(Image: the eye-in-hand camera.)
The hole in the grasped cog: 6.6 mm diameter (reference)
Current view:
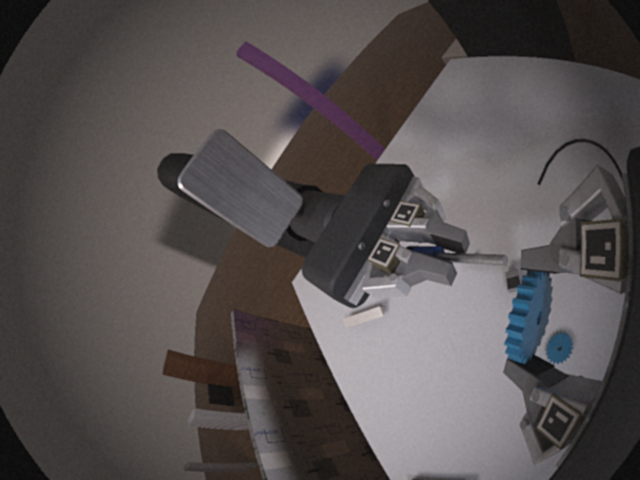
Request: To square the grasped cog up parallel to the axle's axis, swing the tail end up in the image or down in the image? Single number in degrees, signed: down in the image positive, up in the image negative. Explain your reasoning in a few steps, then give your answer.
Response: Leading end at (525, 314)
10 mm back along its center line: (543, 318)
If it were straight, that would be at (543, 318)
The difference has a component of 0.0 px down in the image
At about 2.35 px/mm, that's 0.0 / 2.35 = 0.0 mm
Its tail end leans asin(0.0 / 10) = 0° that way
Answer: 0

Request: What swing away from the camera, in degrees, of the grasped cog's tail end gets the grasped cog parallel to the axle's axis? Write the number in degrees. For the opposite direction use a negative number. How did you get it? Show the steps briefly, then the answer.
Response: Leading end at (525, 314)
10 mm back along its center line: (543, 318)
If it were straight, that would be at (543, 318)
The difference has a component of 0.0 px away from the camera
At about 0.59 px/mm, that's 0.0 / 0.59 = 0.0 mm
Its tail end leans asin(0.0 / 10) = 0° that way
Answer: 0

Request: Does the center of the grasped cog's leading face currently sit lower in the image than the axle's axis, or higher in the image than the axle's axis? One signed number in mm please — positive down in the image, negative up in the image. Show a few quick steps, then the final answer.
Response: Leading end at (525, 314), axle at (505, 260)
Gap along the axis ≈ 14.3 mm
Pushed straight on, it lands at (500, 309)
Its miss has a component of 49.4 px down in the image
Scale that way ≈ 2.1 px/mm
Offset = 49.4 / 2.1 = 23.5 mm
Answer: 23.5
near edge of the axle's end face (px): (503, 259)
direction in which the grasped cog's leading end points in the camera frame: [-0.32, 0.01, 0.95]
